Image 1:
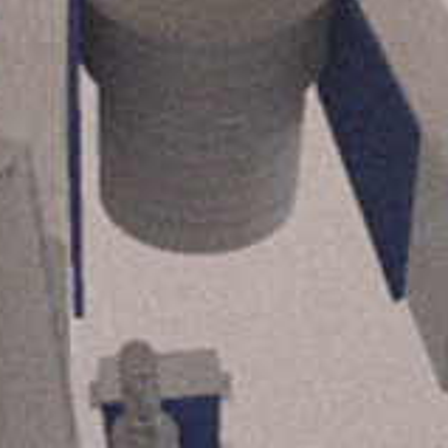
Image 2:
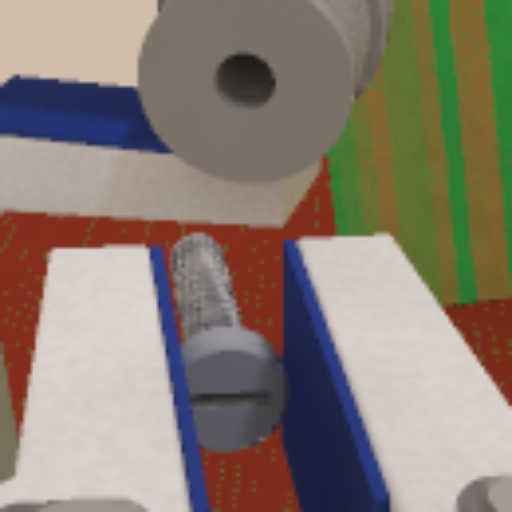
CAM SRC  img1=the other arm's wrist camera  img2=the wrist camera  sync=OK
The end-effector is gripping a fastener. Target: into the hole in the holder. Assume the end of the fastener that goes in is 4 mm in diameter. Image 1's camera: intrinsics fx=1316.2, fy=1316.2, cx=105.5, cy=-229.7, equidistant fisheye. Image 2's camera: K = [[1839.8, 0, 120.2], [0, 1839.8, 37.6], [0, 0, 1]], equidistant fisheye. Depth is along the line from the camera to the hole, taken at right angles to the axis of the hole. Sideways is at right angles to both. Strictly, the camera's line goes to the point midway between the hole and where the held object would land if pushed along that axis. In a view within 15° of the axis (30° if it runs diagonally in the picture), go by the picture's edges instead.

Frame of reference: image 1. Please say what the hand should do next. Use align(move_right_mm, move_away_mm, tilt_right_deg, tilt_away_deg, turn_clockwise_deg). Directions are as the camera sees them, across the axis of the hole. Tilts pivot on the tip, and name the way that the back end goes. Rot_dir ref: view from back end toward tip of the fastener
align(5.5, 0.6, -2, -15, 0)
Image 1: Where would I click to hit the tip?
(136, 355)
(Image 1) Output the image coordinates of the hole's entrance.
(197, 188)
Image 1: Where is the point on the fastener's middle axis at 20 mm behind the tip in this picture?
(144, 433)
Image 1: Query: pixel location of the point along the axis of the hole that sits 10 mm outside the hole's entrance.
(194, 266)
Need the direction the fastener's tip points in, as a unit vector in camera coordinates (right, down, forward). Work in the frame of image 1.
[-0.06, -0.80, -0.60]
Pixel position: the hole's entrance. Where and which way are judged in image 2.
(244, 82)
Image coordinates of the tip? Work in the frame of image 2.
(196, 258)
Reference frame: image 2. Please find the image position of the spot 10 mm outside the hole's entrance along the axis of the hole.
(225, 126)
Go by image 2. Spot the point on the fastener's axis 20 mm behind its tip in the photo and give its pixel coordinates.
(223, 377)
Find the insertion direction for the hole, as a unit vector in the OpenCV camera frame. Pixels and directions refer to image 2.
[0.21, -0.32, 0.92]
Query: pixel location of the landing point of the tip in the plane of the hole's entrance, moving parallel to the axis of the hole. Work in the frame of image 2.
(243, 144)
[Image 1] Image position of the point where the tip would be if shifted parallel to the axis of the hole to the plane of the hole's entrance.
(137, 191)
